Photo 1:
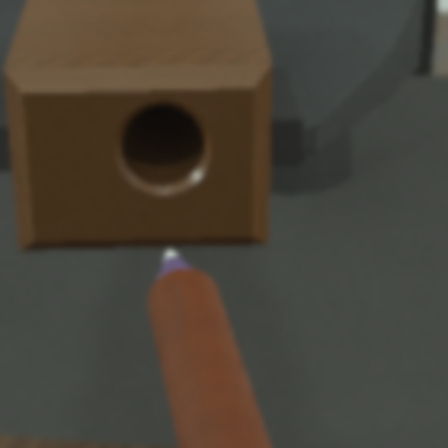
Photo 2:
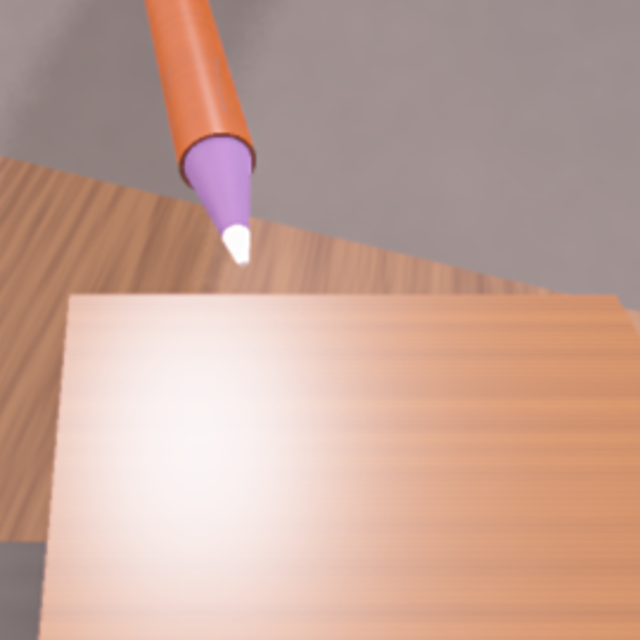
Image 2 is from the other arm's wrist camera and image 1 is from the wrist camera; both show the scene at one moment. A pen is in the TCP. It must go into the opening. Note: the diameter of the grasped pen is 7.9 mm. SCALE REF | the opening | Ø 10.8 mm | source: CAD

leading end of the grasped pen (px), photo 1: [170, 253]
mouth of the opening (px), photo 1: [163, 148]
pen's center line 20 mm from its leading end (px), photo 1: [190, 326]
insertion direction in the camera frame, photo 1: [0.00, -0.52, 0.86]
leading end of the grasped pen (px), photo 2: [243, 263]
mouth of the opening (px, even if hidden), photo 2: [279, 376]
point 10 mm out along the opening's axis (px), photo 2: [263, 271]
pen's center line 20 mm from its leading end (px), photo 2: [207, 125]
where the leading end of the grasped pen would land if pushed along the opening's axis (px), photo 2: [265, 440]
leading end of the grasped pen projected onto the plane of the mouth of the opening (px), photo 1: [168, 197]
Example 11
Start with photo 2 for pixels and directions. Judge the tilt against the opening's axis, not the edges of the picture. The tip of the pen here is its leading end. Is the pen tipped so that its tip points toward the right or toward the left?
Its tip points toward the right.
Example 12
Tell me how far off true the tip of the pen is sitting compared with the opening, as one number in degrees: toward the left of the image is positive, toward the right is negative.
-5°
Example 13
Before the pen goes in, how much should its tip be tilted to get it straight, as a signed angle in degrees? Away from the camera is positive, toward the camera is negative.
-2°
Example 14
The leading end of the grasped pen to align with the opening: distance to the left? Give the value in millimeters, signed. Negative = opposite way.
-2
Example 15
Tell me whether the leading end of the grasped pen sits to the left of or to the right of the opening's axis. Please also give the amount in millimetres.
2 mm left
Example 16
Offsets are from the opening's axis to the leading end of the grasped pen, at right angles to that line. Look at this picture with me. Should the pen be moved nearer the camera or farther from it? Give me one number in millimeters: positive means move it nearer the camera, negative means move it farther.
+6 mm
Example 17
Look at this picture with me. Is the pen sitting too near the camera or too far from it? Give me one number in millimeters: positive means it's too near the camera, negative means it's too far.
-6 mm
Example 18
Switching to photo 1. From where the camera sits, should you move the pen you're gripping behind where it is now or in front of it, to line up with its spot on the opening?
In front
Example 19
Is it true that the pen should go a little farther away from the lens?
No
